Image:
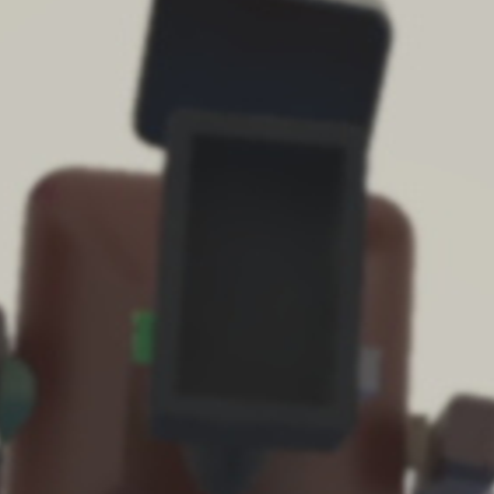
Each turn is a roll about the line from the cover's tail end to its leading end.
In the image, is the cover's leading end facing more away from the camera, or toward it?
Toward
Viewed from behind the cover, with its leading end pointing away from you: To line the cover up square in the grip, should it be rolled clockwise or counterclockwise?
Counterclockwise
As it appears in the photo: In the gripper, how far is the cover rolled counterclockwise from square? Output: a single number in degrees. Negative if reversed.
7
